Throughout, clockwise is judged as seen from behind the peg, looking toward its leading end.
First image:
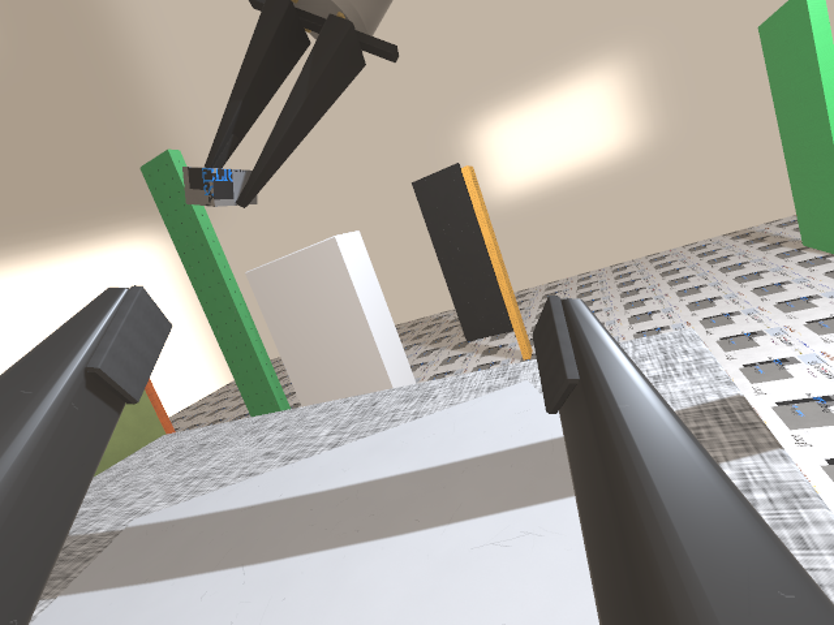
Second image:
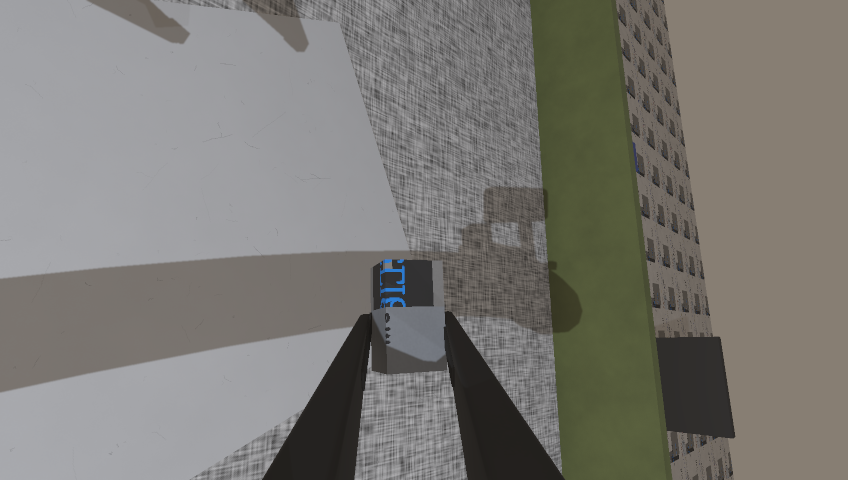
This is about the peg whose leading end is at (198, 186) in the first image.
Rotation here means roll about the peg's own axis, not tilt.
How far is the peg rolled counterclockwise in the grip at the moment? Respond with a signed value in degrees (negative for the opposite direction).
-18.1
